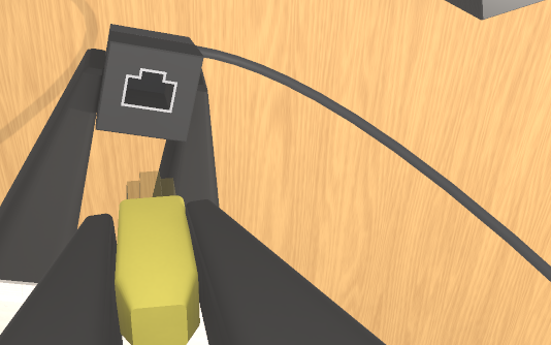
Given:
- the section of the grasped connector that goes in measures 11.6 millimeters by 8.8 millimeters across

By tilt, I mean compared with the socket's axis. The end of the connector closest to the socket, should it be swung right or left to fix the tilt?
It should be swung left.

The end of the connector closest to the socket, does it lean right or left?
It leans right.

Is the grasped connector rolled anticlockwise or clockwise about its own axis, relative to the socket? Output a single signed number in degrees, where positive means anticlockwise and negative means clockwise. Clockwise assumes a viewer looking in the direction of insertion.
13.6

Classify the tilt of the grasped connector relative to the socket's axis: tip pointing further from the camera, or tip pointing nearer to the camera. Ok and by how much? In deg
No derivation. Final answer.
further, 1.0 degrees

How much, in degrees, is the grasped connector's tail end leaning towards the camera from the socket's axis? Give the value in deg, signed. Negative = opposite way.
1.0

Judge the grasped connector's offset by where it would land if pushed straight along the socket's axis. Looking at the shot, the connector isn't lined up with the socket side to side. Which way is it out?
Left

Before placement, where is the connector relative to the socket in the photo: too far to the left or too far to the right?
It's too far to the left.

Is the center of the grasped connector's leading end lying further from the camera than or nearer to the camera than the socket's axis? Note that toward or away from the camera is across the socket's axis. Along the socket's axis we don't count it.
further
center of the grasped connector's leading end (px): (150, 191)
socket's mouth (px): (149, 93)
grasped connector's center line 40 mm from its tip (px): (157, 296)
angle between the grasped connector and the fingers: 2.3 degrees

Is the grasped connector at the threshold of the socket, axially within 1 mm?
no
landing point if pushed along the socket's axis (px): (148, 171)
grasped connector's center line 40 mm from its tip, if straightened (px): (166, 297)
